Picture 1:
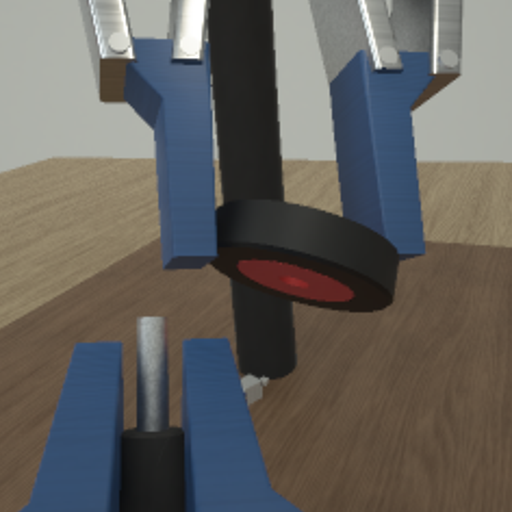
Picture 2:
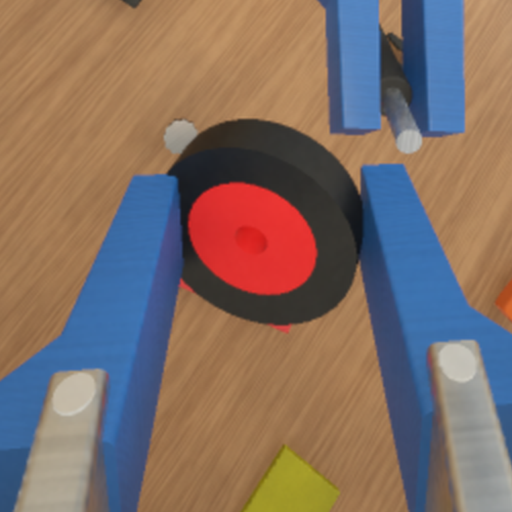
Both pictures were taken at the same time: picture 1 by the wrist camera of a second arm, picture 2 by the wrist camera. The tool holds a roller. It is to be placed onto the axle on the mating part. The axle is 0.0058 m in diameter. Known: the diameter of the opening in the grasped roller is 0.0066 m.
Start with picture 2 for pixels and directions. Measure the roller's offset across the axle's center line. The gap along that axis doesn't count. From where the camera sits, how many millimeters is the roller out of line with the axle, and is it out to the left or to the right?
32.0 mm, to the left
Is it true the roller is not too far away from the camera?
No
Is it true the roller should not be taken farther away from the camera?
Yes
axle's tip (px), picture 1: (152,317)
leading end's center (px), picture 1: (294,281)
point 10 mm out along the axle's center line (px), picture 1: (152,263)
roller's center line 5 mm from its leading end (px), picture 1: (298,259)
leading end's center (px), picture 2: (267,203)
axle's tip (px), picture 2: (409,141)
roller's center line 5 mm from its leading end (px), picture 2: (259,221)
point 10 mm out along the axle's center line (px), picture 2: (420,170)
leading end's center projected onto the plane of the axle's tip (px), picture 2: (267,182)
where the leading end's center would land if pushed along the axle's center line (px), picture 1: (296,315)
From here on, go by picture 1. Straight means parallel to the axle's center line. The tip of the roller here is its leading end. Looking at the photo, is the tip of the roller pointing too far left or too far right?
It's pointing too far left.
